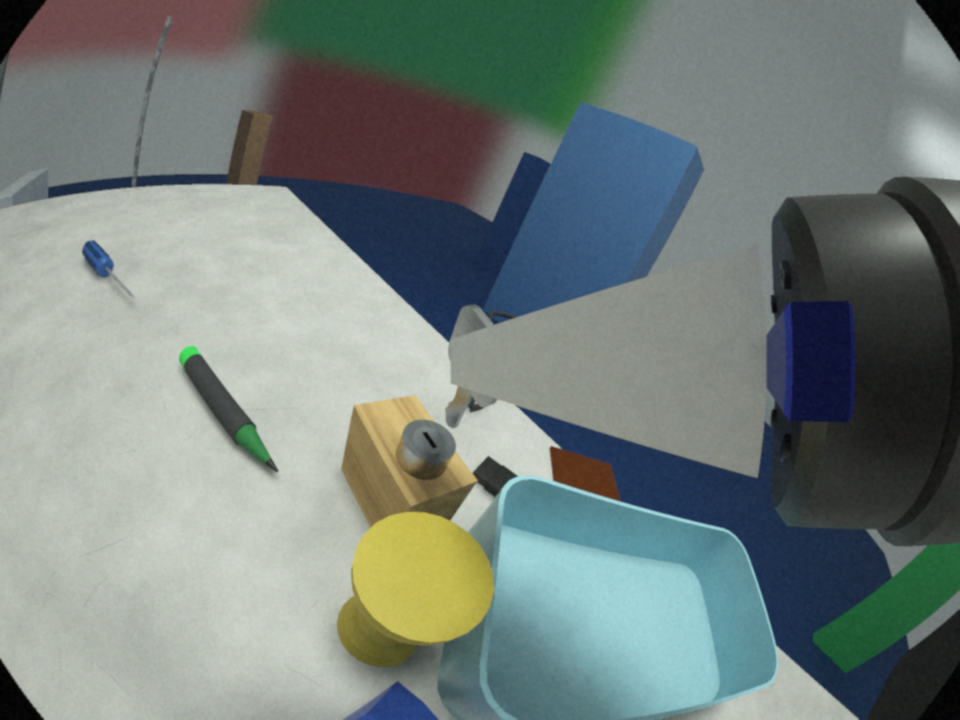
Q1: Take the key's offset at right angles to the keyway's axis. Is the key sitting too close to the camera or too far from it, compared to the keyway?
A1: Too far
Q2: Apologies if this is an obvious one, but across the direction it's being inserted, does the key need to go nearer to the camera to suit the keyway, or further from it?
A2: nearer
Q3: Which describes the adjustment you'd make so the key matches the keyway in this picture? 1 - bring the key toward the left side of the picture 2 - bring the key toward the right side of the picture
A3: 1
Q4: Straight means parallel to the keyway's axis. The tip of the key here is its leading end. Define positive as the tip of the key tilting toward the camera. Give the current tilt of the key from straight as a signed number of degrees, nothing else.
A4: -15
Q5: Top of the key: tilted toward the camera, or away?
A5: Toward
